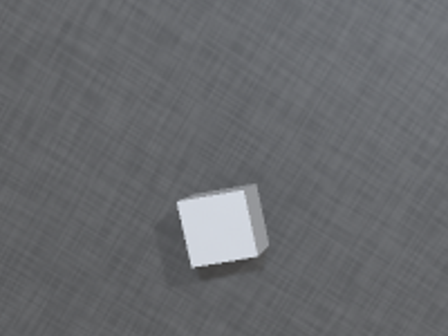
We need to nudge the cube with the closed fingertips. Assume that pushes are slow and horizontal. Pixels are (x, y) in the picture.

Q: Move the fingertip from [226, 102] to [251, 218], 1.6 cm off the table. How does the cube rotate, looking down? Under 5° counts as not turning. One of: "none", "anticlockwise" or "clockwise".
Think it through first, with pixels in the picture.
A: In the picture, it goes mostly down.
The center of mass is at [225, 224]. Projected to the push's height, it's at [221, 226].
The push's line passes right of the center of mass.
Pushing down, right of the center of mass, turns it clockwise.
Answer: clockwise
